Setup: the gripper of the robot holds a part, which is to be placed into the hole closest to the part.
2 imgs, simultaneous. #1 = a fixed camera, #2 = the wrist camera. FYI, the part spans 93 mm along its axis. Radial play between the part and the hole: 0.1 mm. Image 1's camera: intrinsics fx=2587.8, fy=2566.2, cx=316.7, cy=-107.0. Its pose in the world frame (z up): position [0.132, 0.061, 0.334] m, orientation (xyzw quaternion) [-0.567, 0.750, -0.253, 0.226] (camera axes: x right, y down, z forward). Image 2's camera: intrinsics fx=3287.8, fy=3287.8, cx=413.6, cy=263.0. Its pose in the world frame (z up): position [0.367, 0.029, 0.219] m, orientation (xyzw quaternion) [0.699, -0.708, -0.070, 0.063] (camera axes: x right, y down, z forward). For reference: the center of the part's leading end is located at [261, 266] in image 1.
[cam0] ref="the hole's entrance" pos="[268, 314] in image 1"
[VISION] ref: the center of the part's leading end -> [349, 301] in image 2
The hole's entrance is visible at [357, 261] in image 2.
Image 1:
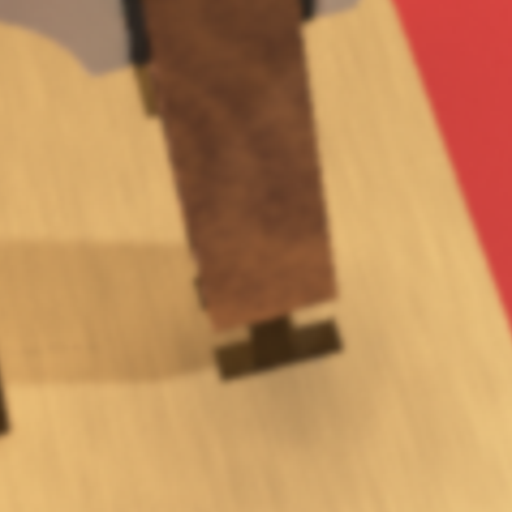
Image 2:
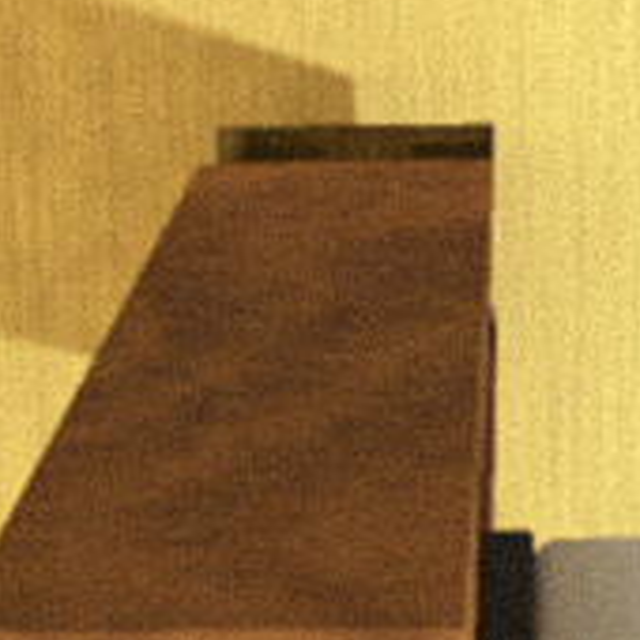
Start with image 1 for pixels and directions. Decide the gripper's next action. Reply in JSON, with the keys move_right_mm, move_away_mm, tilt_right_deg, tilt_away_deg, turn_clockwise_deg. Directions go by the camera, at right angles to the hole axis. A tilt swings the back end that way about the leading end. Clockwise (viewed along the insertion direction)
{"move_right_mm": 0.1, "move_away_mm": 0.0, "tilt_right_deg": 1, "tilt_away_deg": 2, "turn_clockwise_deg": 0}
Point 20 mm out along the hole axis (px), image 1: [258, 242]
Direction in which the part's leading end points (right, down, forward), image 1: [0.07, 0.61, 0.79]
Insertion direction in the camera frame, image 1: [0.05, 0.64, 0.77]
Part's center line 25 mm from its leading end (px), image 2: [326, 401]
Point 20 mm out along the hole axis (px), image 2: [348, 322]
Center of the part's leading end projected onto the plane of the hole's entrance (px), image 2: [355, 261]
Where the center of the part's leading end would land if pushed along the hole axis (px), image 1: [267, 314]
